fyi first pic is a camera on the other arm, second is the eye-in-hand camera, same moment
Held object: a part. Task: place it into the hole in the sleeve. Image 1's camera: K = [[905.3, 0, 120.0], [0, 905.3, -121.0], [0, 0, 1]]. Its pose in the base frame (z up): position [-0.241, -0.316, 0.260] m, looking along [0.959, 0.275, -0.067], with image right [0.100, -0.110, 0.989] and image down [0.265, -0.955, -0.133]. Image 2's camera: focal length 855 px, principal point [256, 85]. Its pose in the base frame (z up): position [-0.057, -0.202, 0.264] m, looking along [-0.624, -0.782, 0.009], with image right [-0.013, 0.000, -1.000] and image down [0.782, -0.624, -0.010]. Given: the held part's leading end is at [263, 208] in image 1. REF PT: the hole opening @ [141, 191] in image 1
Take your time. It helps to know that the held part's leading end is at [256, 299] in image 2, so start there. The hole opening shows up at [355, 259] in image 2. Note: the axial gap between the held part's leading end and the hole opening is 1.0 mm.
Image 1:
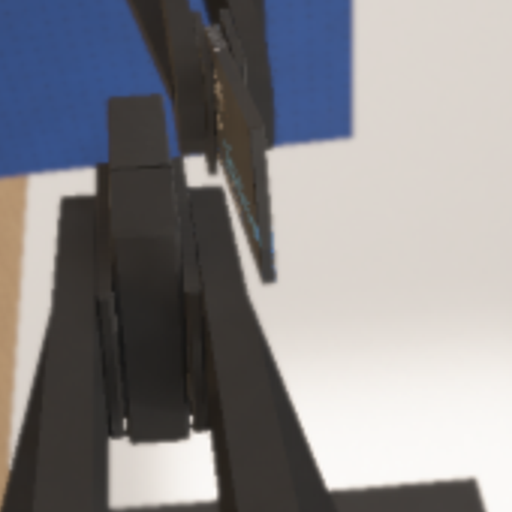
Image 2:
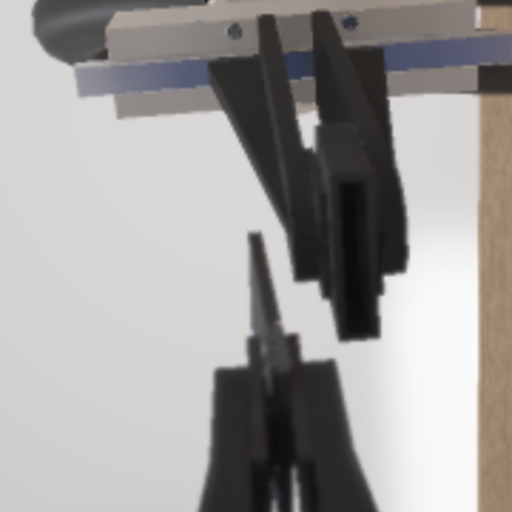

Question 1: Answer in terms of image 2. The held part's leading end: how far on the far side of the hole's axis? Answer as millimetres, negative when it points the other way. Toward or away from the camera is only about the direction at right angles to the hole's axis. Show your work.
Image 2: leading end at [256, 299], hole at [355, 259]
Image 1: leading end at [263, 208], hole at [141, 191]
Let g be the gap along the axis, d the offset away from image 2's camera, and s the offset to the right in image 2
s ≈ -16.2 mm
In image 2 it looks 1.5 mm out along the axis: 0.48 g + 0.87 d + 0.11 s = 1.5
In image 1 it looks -3.1 mm out along the axis: 0.62 g - 0.78 d + 0.08 s = -3.1
Solving: g = 1.1 mm, d = 3.2 mm
=> 3.2
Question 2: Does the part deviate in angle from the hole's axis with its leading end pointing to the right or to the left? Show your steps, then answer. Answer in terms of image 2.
Leading end at [256, 299]
30 mm back along its center line: [282, 439]
If it were straight, that would be at [264, 426]
The difference has a component of 15.1 px to the right
At about 8.21 px/mm, that's 15.1 / 8.21 = 1.8 mm
Its tail end leans asin(1.8 / 30) = 3° that way, so its leading end points to the left
=> Left
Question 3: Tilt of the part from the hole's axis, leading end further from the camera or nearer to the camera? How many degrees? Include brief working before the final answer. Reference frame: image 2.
Leading end at [256, 299]
30 mm back along its center line: [282, 439]
If it were straight, that would be at [264, 426]
The difference has a component of 17.3 px further from the camera
At about 6.99 px/mm, that's 17.3 / 6.99 = 2.5 mm
Its tail end leans asin(2.5 / 30) = 5° that way, so its leading end points nearer to the camera
=> Nearer, 5°
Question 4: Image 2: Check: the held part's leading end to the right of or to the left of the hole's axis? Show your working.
Leading end at [256, 299], hole at [355, 259]
Gap along the axis ≈ 1.0 mm
Pushed straight in, it lands at [256, 295]
Its miss has a component of 104.3 px to the left
Scale that way ≈ 6.44 px/mm
Offset = 104.3 / 6.44 = 16.2 mm
=> Left
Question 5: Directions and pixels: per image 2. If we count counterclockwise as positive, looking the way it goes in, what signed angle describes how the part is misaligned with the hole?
-2°
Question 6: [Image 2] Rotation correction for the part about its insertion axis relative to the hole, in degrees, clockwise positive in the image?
-2
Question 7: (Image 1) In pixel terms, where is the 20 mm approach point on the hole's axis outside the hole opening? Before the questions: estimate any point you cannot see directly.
[135, 103]
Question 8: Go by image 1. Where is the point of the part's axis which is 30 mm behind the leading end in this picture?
[219, 97]
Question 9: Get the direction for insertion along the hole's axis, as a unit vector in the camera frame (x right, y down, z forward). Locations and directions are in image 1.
[0.02, 0.33, -0.94]
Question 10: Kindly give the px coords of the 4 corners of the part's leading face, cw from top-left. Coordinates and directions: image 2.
[247, 231], [261, 230], [265, 362], [252, 363]
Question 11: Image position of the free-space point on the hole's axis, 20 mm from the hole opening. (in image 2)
[377, 330]
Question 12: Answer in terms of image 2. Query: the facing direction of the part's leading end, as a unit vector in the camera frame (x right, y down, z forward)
[-0.11, -0.34, 0.93]
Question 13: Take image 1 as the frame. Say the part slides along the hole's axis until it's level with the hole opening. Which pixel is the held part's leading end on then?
[265, 213]
